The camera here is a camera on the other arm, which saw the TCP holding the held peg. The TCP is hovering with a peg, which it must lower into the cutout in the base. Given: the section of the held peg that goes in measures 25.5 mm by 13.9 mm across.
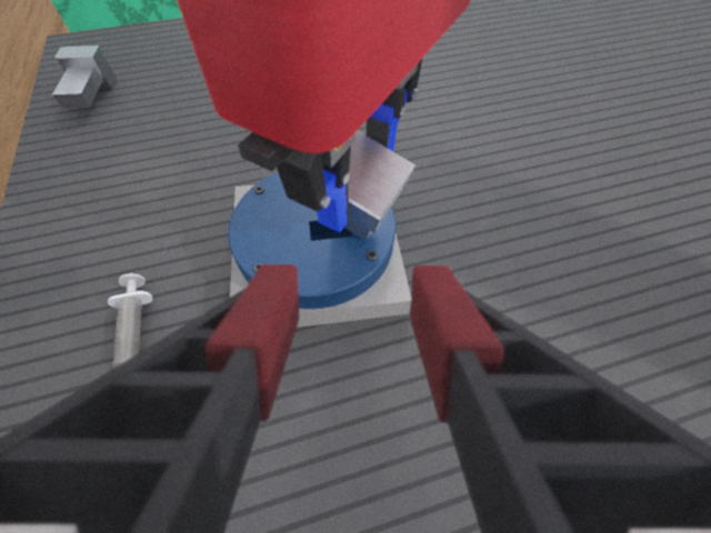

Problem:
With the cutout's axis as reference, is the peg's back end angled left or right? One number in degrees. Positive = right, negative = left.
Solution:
+5
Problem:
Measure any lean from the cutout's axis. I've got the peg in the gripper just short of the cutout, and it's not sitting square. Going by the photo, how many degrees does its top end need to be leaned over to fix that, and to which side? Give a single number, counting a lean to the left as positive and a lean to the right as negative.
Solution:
5°
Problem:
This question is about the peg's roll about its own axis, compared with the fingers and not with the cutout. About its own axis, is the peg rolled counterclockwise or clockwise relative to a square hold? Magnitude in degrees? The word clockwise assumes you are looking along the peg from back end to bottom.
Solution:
Counterclockwise, 1°
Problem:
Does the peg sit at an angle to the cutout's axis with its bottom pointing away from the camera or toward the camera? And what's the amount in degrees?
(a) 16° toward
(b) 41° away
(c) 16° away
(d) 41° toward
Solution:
c
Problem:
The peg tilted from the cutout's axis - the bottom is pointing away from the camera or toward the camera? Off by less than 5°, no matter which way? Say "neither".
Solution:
Away
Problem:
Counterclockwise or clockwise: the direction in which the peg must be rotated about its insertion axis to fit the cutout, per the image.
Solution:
counterclockwise
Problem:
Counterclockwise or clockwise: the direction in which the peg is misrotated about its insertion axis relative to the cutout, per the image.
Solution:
clockwise
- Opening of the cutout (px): [331, 228]
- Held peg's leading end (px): [354, 221]
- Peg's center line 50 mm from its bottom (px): [364, 183]
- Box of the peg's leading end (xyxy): [331, 203, 376, 240]
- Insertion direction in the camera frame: [0.00, 0.53, 0.85]
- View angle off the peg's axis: 24°
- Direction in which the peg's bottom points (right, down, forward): [-0.10, 0.28, 0.95]
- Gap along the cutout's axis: 7.2 mm
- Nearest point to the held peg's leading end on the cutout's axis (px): [330, 221]
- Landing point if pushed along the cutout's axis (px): [354, 228]
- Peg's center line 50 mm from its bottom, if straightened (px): [354, 161]
